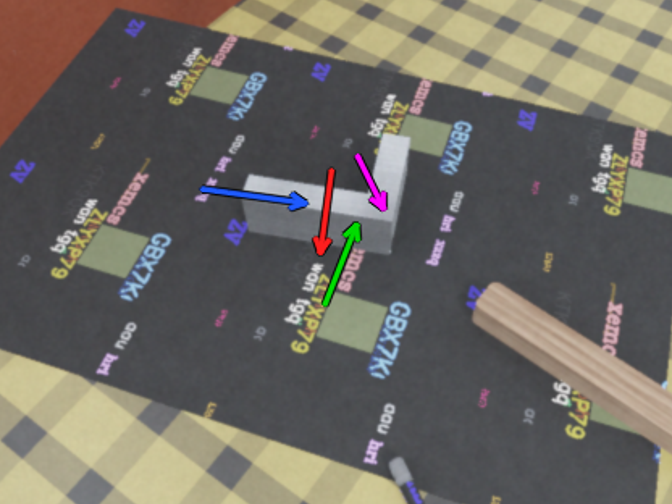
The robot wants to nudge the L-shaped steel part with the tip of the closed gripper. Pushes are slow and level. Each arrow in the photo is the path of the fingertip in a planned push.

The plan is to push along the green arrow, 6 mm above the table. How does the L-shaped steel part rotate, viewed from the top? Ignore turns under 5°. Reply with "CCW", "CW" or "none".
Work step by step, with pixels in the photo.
The push goes from (325, 303) to (356, 225).
In the photo, it goes mostly up.
The center of mass is at (345, 203). Projected to the push's height, it's at (345, 214).
The push's line passes right of the center of mass.
Pushing up, right of the center of mass, turns it counterclockwise.
Answer: CCW
